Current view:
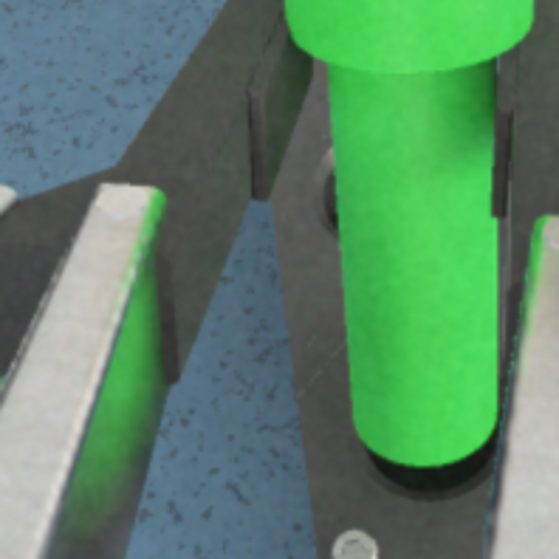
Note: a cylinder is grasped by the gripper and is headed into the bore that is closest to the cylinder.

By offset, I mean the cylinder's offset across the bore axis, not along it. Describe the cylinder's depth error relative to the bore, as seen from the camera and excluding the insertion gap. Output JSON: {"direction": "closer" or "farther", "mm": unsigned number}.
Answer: {"direction": "closer", "mm": 1.3}
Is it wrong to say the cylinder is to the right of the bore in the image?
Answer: Yes
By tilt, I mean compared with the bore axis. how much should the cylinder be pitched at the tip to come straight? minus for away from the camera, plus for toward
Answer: -24°
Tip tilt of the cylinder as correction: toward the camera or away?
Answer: As correction, the tip should be tilted 24° away from the camera.
